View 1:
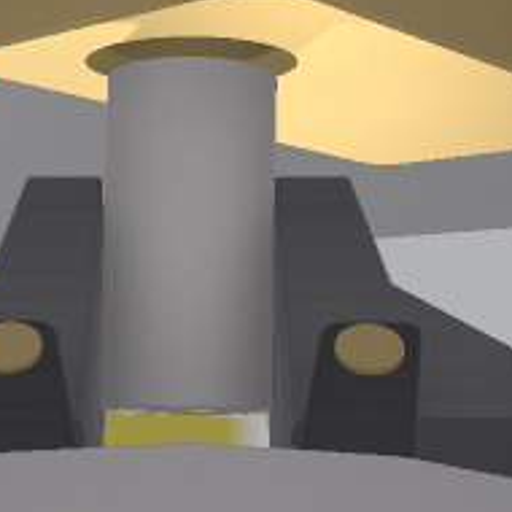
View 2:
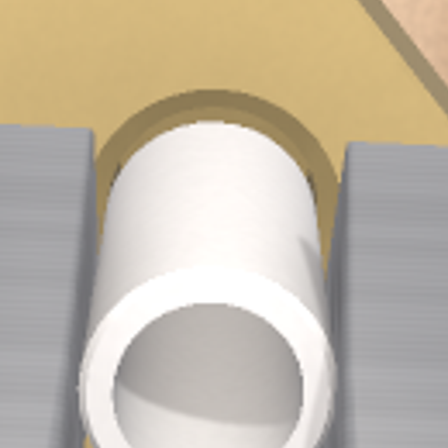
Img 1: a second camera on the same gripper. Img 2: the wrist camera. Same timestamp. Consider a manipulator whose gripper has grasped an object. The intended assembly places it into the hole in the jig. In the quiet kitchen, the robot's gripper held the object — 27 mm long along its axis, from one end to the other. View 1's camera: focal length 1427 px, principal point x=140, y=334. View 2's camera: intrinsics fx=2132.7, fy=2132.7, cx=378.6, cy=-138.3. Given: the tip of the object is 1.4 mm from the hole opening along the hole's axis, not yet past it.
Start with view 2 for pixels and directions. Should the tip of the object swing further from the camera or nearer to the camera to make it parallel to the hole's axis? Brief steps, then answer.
Tip at x=211, y=223
20 mm back along its center line: x=209, y=341
If it were straight, that would be at x=205, y=329
The difference has a component of 11.7 px further from the camera
At about 17.05 px/mm, that's 11.7 / 17.05 = 0.7 mm
Its back end leans asin(0.7 / 20) = 2° that way, so its tip points nearer to the camera
So: Further

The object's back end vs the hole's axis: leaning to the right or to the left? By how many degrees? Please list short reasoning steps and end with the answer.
Tip at x=211, y=223
20 mm back along its center line: x=209, y=341
If it were straight, that would be at x=205, y=329
The difference has a component of 3.9 px to the right
At about 17.75 px/mm, that's 3.9 / 17.75 = 0.2 mm
Its back end leans asin(0.2 / 20) = 1° that way, so its tip points to the left
So: Right, 1°
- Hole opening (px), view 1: x=191, y=63
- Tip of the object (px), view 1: x=192, y=79
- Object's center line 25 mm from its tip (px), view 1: x=185, y=386
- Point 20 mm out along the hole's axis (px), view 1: x=188, y=307
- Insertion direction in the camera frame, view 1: [0.01, -1.00, 0.05]
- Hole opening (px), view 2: x=212, y=216
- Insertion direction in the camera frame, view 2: [-0.06, -0.13, 0.99]
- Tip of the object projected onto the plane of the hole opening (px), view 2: x=211, y=217
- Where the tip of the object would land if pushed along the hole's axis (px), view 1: x=192, y=63
